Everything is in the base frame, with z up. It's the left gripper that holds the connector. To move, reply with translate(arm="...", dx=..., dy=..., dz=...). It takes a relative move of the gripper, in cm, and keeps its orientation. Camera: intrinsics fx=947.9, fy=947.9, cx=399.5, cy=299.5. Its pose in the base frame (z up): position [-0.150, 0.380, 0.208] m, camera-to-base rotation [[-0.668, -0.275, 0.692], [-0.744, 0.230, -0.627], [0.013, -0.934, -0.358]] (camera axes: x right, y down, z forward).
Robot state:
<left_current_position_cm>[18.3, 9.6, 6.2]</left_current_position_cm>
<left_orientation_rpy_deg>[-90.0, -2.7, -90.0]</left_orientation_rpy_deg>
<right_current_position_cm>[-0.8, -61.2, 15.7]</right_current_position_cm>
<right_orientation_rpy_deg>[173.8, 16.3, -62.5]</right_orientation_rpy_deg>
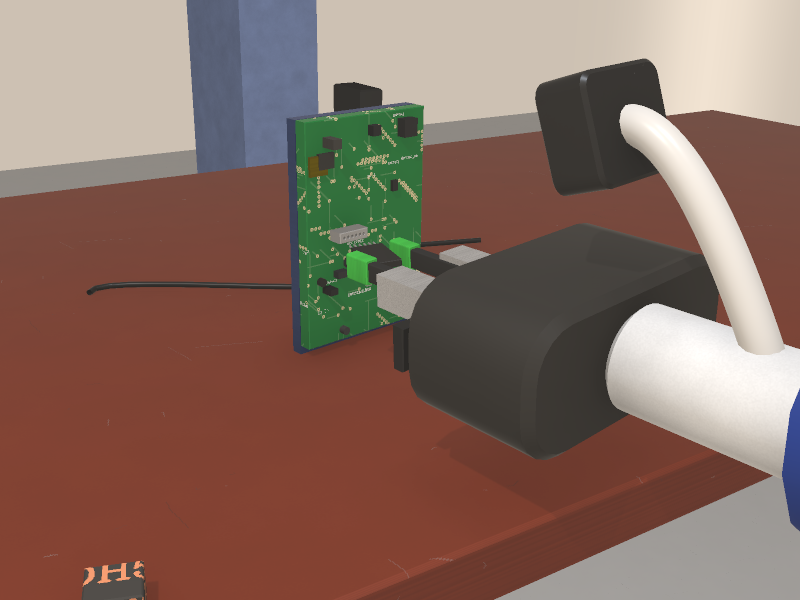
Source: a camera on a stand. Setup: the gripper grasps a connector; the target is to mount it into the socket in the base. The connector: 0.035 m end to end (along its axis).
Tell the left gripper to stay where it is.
translate(arm="left", dx=0.0, dy=0.0, dz=0.0)
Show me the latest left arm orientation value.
[-90.0, -2.7, -90.0]
